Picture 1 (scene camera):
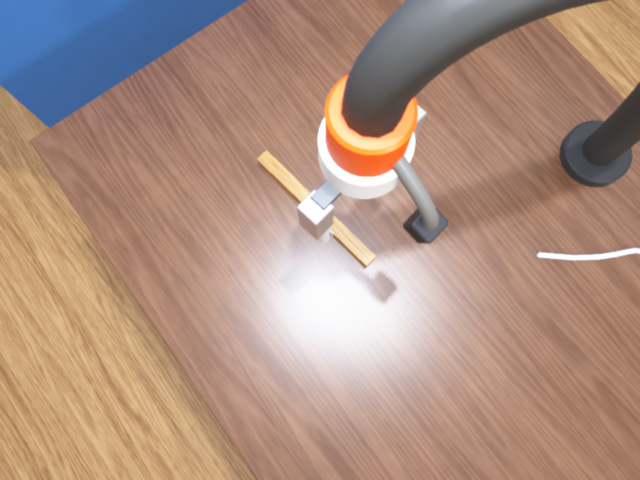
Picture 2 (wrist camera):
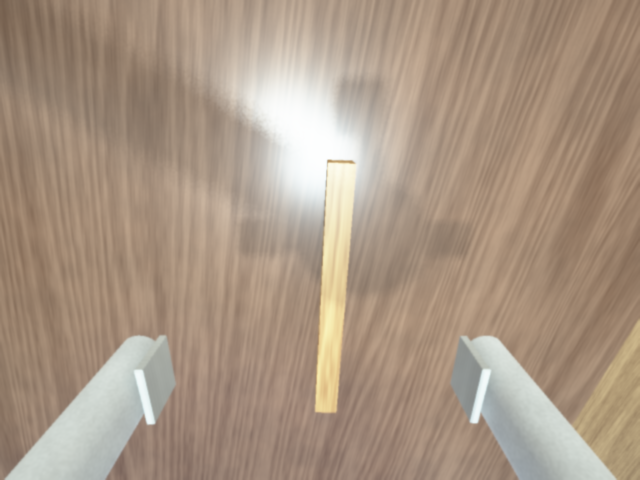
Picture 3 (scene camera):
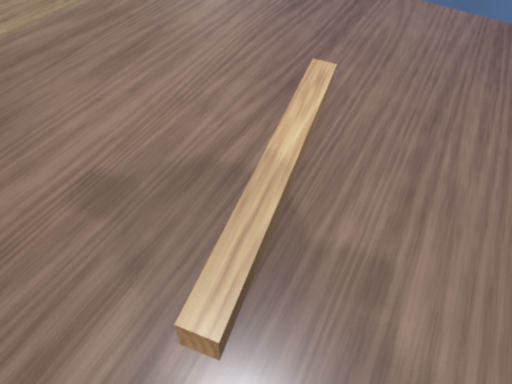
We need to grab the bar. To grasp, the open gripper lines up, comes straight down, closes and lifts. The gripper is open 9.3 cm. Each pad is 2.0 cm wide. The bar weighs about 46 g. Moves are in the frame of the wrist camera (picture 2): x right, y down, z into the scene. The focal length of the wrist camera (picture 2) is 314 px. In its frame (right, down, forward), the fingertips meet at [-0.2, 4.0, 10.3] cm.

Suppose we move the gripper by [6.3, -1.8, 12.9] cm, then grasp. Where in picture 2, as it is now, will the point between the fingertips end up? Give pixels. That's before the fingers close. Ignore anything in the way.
[402, 269]

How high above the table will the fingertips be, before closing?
0.8 cm

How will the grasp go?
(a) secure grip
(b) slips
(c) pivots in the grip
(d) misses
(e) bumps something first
e

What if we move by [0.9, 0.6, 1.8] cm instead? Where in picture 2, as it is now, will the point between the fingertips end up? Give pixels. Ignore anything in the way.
[338, 357]

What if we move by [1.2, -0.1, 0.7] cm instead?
[348, 350]

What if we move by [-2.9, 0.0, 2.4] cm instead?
[244, 337]

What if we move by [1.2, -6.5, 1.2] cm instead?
[348, 171]
